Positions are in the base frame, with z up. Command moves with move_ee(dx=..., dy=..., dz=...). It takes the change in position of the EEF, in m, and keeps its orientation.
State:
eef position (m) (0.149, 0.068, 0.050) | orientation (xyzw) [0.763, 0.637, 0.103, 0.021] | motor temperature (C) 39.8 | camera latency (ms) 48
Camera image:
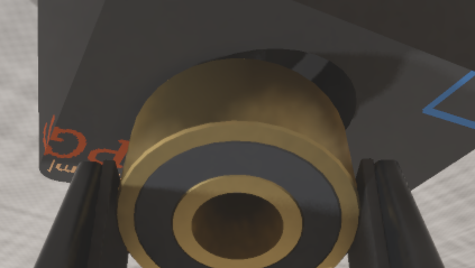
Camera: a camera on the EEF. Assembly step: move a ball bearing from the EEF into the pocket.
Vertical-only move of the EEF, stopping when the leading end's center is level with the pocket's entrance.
move_ee(dx=0.000, dy=0.000, dz=-0.007)
